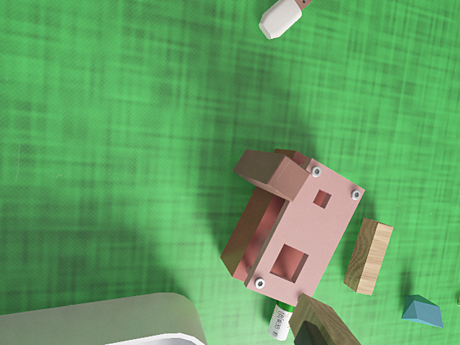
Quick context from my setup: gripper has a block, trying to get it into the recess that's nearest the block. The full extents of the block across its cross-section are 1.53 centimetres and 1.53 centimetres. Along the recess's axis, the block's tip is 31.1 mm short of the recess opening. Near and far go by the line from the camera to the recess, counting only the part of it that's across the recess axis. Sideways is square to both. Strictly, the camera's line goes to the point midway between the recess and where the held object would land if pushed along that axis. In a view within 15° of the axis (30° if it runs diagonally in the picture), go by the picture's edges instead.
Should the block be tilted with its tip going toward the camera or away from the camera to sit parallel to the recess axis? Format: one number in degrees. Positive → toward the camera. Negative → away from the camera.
17

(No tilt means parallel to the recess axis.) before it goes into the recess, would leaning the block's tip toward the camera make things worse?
no

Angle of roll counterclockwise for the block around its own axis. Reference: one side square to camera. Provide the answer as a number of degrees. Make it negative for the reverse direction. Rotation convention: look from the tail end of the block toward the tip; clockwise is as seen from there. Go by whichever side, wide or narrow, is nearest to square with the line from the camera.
33

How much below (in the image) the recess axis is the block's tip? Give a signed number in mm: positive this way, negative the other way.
11.3

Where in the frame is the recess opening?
[289, 263]

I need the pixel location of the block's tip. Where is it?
[309, 314]

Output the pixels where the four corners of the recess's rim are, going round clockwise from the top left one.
[284, 243], [309, 255], [294, 283], [269, 272]

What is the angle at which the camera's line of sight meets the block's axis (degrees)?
29 degrees

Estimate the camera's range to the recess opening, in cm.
17.8 cm

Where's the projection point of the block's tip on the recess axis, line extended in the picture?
[320, 291]

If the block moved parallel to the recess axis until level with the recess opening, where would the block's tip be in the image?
[280, 282]
